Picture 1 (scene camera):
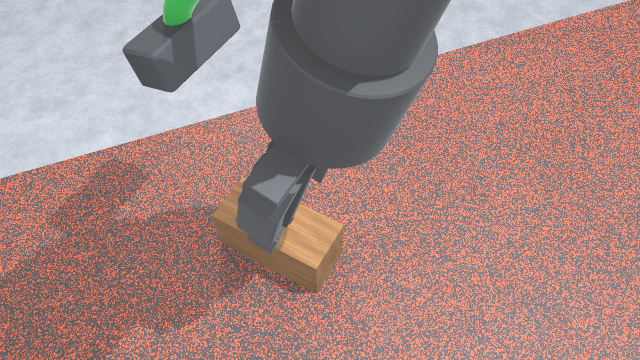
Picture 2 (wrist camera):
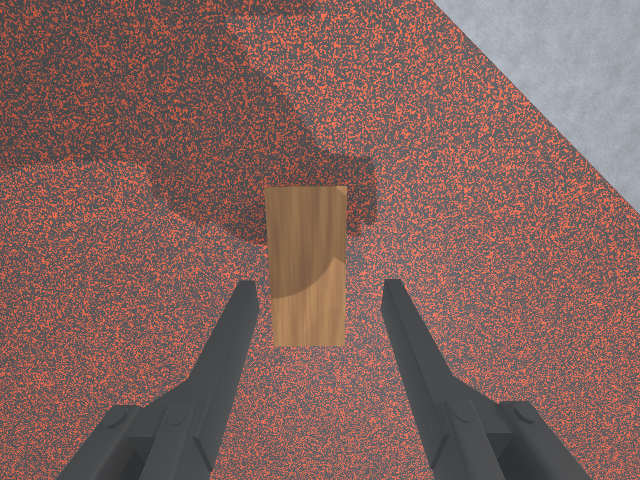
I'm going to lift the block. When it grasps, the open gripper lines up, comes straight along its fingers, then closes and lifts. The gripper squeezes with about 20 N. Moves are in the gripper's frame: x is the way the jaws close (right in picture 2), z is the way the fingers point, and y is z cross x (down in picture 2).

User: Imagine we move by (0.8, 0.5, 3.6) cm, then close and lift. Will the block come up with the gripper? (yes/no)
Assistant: no

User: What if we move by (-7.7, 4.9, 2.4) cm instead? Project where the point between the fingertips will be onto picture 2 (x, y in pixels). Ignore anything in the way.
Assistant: (198, 331)

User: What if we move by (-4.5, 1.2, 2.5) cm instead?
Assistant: (240, 284)
